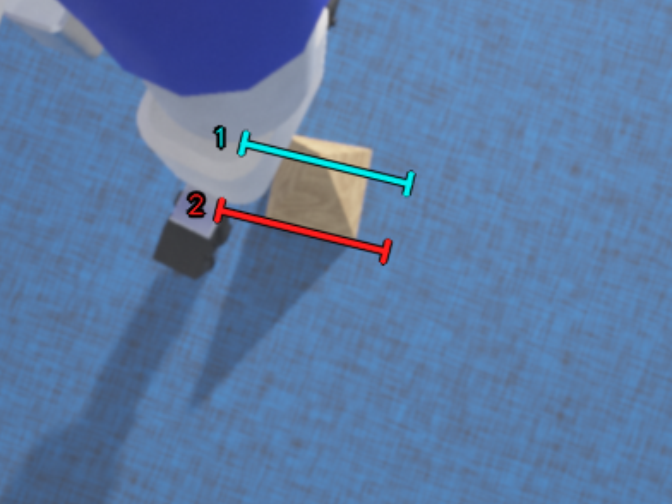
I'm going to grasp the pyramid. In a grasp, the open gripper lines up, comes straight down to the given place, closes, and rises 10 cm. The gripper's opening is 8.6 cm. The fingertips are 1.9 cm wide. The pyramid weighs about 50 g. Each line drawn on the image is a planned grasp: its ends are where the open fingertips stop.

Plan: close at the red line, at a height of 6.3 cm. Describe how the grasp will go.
The fingers miss it, and close on air.
